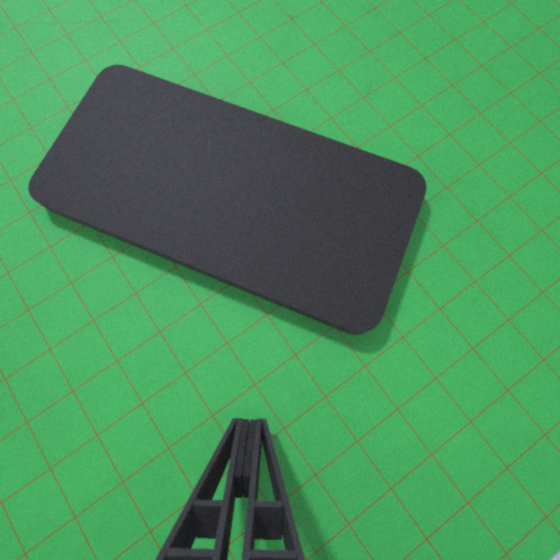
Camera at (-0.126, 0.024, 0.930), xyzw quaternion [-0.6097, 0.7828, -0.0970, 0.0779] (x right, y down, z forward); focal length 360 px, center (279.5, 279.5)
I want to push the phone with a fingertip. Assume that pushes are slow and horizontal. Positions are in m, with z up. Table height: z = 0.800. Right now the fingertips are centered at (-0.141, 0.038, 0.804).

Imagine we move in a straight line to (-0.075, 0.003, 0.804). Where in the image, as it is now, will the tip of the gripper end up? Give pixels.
(302, 222)

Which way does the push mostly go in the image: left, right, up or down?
up

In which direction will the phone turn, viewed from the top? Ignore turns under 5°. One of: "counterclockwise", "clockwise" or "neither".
counterclockwise

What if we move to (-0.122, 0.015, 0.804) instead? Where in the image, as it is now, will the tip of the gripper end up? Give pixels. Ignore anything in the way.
(303, 354)

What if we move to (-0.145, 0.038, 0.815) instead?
(249, 448)
